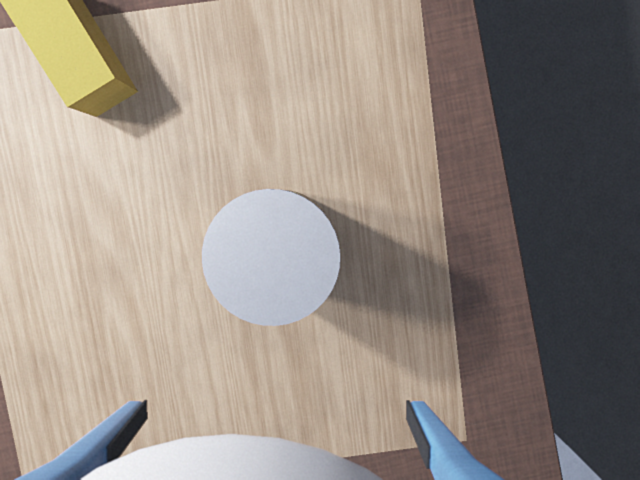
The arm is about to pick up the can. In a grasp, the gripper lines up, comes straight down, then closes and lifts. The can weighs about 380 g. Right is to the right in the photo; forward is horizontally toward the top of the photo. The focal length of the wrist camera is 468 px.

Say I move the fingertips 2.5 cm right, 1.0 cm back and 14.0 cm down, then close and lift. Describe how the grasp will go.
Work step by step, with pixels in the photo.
Open fingertips: (272, 316) and (400, 316)
Their height above the table: 8.4 cm
Way in: a finger hits the can at (267, 325).
Answer: A finger hits the can on the way in.

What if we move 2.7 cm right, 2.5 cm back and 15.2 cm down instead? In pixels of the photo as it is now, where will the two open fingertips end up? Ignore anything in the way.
(277, 335) and (399, 335)

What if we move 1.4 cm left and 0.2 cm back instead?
(99, 417) and (357, 417)

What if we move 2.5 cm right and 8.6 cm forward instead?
(225, 113) and (499, 116)

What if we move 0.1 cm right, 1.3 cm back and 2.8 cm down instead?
(180, 408) and (393, 408)

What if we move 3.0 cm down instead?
(176, 371) and (389, 371)

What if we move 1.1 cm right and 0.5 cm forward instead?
(183, 393) and (441, 393)

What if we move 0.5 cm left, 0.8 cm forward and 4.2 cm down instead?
(171, 340) and (371, 340)

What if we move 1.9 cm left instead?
(83, 409) and (342, 409)
